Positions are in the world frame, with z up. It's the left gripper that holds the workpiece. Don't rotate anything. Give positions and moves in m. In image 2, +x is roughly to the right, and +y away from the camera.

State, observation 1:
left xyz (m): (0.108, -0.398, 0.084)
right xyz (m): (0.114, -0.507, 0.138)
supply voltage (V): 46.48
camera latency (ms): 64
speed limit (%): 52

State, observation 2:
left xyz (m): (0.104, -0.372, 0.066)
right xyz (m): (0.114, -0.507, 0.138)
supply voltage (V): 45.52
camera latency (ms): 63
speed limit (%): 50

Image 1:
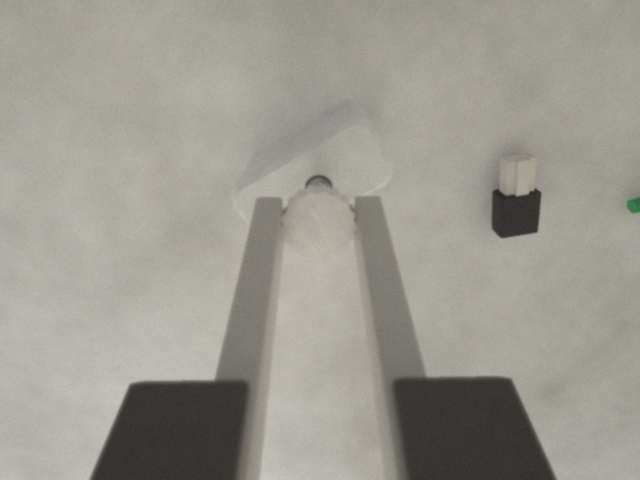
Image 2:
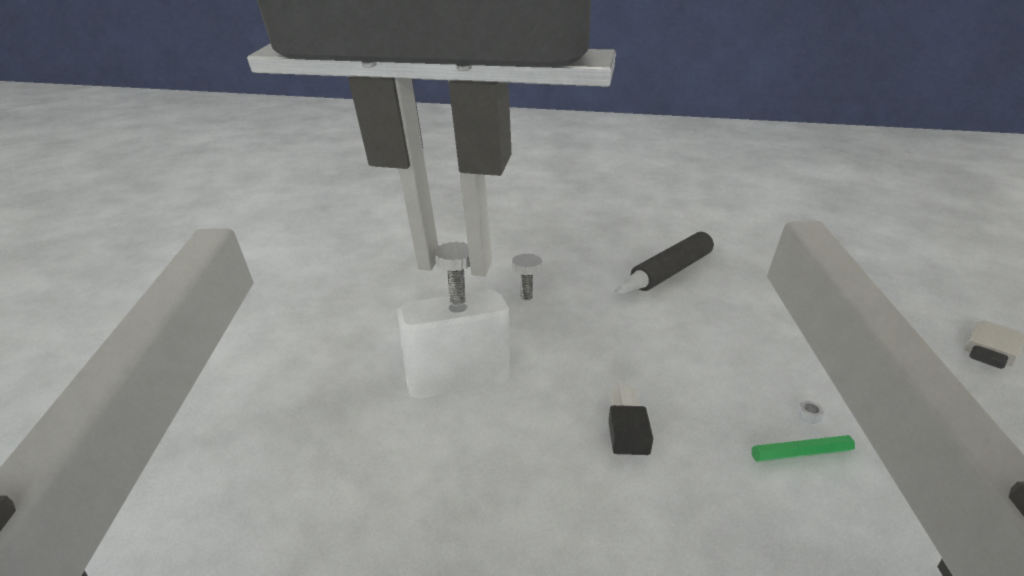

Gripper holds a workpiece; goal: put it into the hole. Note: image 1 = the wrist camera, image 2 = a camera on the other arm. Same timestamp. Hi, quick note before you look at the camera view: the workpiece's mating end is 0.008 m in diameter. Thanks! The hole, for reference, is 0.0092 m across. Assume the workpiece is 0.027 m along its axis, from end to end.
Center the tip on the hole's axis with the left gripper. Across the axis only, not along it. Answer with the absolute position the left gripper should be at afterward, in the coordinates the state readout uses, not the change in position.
(0.104, -0.373, 0.066)
